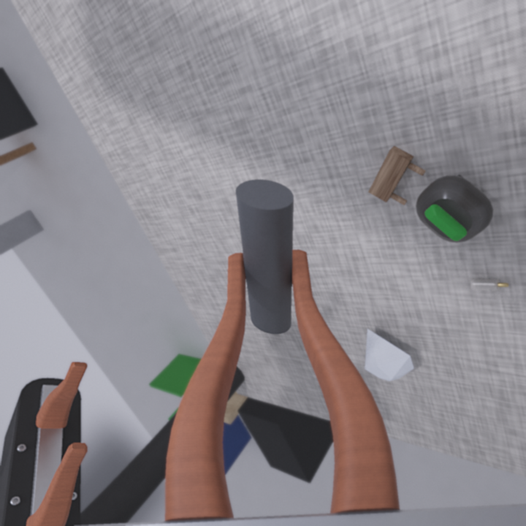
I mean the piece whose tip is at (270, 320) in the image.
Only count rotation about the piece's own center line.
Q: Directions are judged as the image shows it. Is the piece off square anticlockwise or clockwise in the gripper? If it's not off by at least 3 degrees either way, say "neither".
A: clockwise

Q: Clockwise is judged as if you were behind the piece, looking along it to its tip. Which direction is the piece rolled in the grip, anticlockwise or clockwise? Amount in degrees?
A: clockwise, 26 degrees
